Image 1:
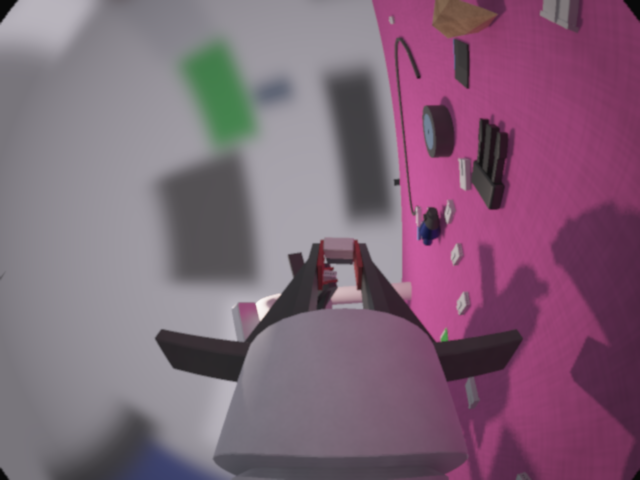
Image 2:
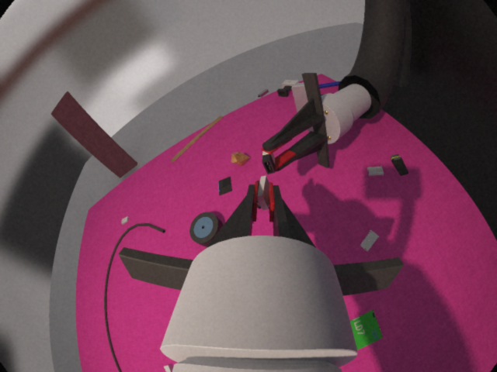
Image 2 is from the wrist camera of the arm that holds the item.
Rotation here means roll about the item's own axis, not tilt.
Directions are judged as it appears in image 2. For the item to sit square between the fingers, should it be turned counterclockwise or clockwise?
clockwise
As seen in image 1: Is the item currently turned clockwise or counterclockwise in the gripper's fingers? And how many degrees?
21.4° clockwise
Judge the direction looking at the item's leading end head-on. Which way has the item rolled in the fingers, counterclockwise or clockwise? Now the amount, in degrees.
21.4° clockwise
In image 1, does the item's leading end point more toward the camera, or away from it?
toward
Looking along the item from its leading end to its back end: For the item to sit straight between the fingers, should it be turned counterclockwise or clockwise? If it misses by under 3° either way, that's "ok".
counterclockwise
